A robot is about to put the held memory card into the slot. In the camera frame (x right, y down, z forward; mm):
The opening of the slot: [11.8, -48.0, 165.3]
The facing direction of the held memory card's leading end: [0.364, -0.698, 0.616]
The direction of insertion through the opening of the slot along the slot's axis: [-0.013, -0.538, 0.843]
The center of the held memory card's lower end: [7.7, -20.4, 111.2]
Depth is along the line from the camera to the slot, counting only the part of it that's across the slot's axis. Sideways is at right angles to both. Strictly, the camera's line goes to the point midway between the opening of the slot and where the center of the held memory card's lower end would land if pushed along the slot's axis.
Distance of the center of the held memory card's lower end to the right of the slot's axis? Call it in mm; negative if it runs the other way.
-3.2
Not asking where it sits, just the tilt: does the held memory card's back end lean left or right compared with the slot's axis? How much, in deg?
Left, 25°
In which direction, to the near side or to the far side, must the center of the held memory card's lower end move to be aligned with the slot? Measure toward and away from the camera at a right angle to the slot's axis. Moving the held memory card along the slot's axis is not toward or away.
Far side
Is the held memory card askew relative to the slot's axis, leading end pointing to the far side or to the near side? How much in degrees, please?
Near side, 10°
